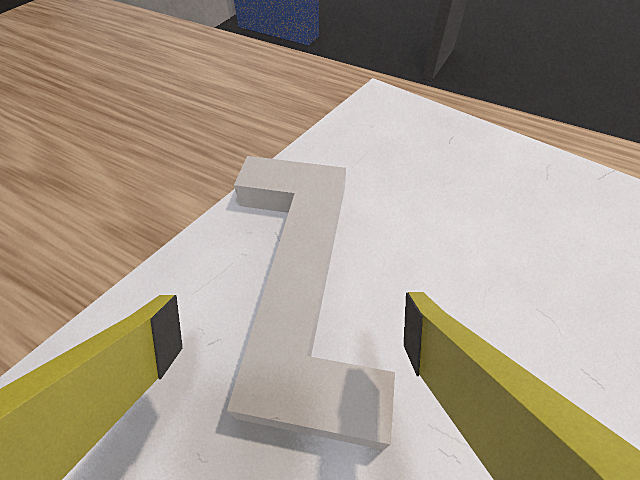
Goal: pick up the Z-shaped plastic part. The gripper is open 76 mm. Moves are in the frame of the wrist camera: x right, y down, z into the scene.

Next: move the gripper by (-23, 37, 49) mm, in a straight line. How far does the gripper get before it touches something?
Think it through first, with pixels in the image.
Path of the gripper's tip: (292, 320) to (252, 374)
Height above the table: 54 mm to -7 mm
After 31 mm, a finger hits the Z-shaped plastic part at (377, 371).
Answer: About 31 mm

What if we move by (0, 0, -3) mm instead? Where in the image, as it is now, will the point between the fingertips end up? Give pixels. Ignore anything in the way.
(291, 323)
